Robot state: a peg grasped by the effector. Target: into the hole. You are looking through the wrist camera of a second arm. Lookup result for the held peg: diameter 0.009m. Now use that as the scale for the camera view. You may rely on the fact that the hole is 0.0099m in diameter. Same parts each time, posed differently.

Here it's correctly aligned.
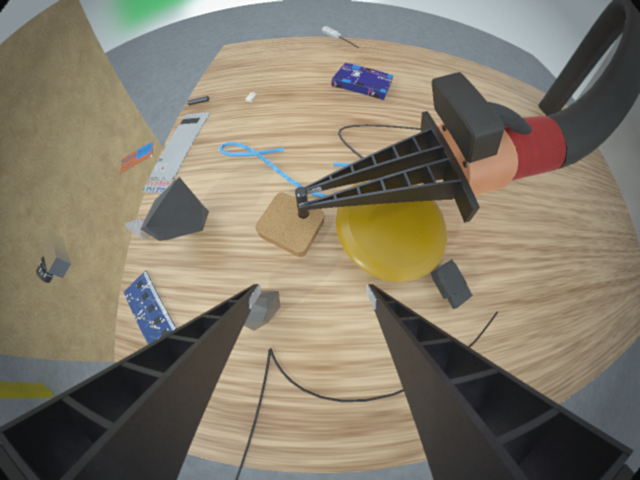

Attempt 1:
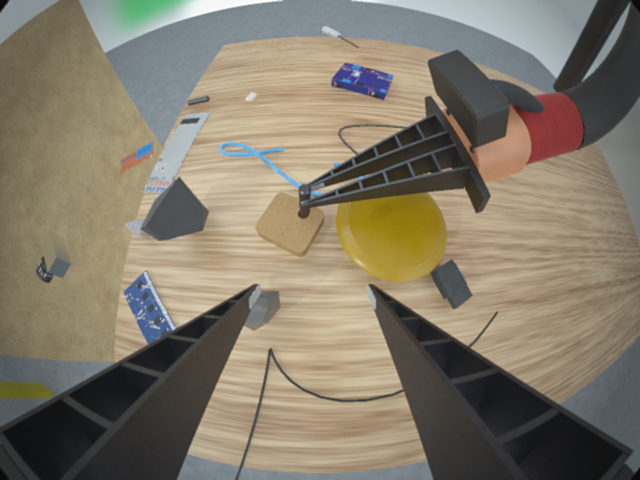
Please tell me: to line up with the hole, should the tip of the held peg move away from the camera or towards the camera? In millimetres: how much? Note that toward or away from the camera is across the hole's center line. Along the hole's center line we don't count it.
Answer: Away, 1.0 mm
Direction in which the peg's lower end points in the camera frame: [-0.05, 0.37, 0.93]

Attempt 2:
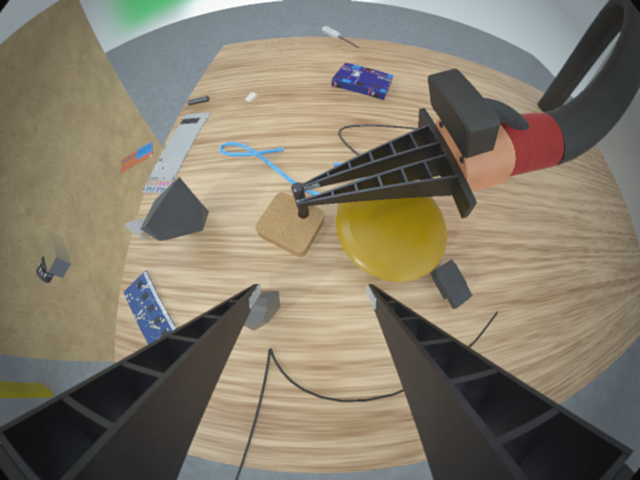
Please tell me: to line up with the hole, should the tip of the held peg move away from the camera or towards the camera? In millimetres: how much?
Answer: Towards, 1.4 mm
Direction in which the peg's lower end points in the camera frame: [0.09, 0.43, 0.90]

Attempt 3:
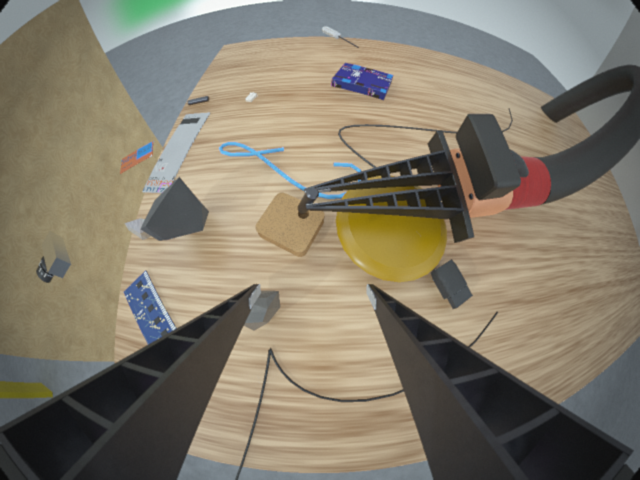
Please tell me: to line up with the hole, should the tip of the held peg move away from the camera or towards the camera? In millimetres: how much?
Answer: Away, 1.3 mm
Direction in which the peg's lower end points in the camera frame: [-0.27, 0.20, 0.94]

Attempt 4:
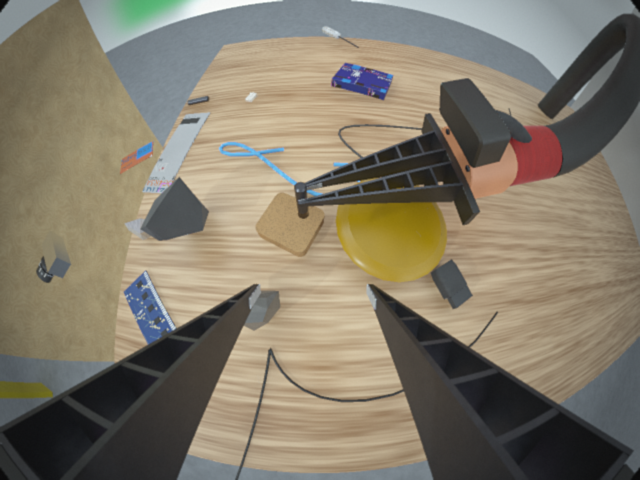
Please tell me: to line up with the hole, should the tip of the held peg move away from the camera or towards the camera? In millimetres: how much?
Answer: 0.0 mm
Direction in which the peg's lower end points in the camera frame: [0.00, 0.37, 0.93]

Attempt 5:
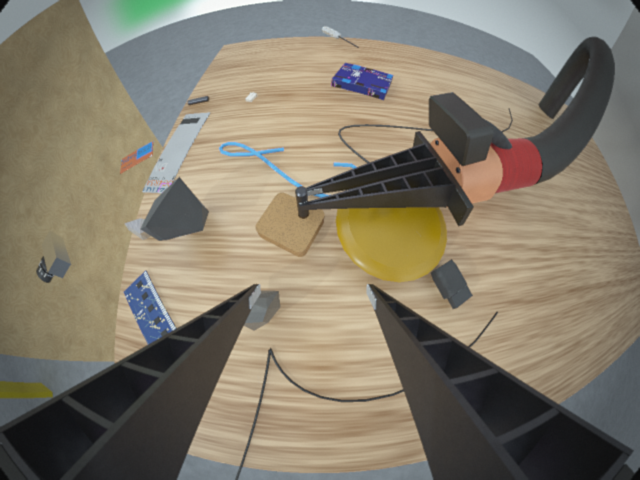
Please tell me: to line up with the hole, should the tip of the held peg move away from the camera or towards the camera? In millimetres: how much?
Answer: Away, 0.2 mm
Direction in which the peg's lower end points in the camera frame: [-0.01, 0.37, 0.93]

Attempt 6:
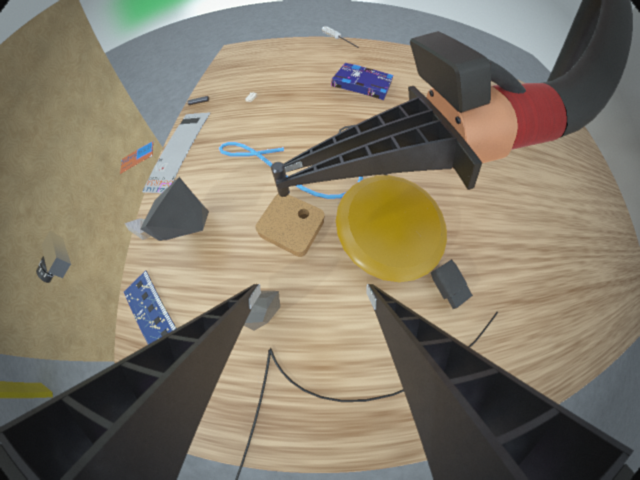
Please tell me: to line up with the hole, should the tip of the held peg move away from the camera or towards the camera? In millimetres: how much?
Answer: Towards, 6.8 mm
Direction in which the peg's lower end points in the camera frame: [0.00, 0.33, 0.94]

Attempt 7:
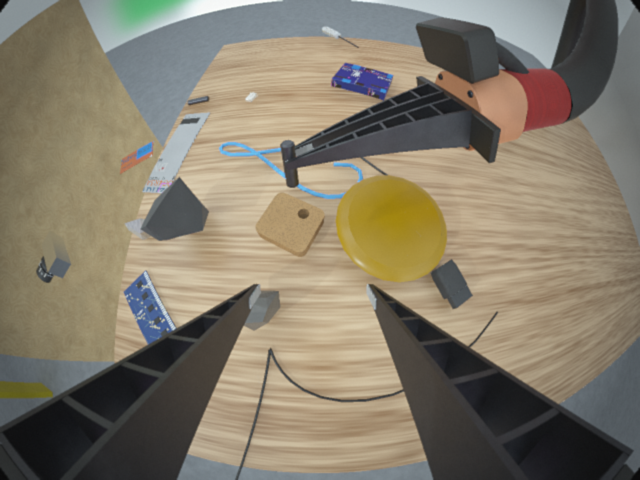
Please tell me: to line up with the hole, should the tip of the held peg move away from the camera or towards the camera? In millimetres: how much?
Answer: Towards, 1.4 mm
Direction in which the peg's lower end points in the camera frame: [0.03, 0.62, 0.79]
